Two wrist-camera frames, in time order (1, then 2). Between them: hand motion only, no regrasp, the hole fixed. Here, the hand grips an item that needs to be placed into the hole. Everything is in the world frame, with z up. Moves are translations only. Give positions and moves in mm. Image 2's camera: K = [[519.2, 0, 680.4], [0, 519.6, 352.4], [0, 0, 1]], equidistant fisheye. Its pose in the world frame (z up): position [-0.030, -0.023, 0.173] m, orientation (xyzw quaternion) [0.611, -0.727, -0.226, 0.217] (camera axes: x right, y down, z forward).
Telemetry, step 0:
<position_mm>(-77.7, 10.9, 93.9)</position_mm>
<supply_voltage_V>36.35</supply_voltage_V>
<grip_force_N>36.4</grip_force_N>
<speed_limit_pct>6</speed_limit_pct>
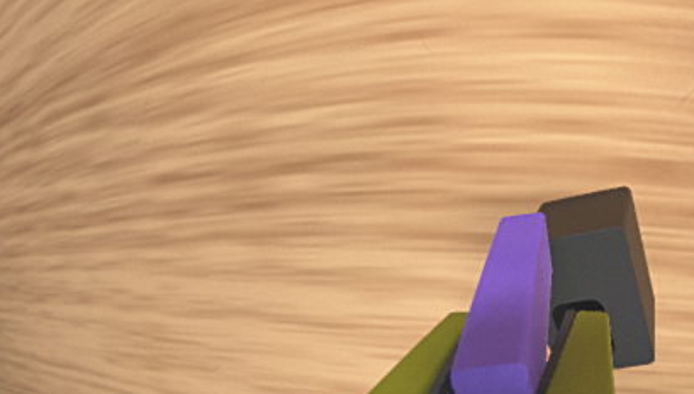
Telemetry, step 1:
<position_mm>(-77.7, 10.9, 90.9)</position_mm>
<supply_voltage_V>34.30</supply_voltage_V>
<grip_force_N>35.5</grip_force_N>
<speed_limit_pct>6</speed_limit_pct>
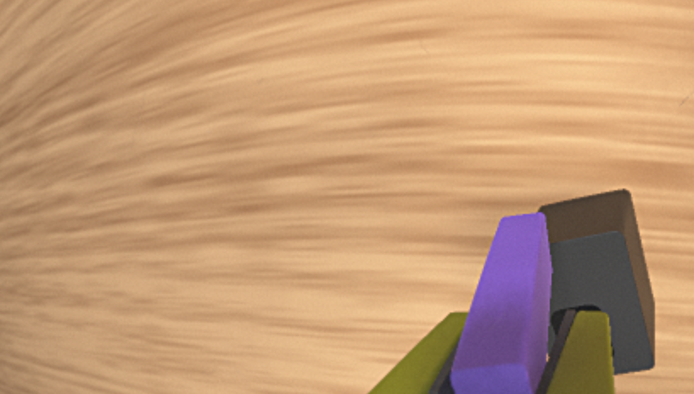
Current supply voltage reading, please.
34.30 V

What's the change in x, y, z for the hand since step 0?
(0.0, 0.0, -3.0)

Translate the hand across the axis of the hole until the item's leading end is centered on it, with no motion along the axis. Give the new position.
(-119.0, 9.4, 90.9)

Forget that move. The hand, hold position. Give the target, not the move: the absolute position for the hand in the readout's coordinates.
(-77.7, 10.9, 90.9)
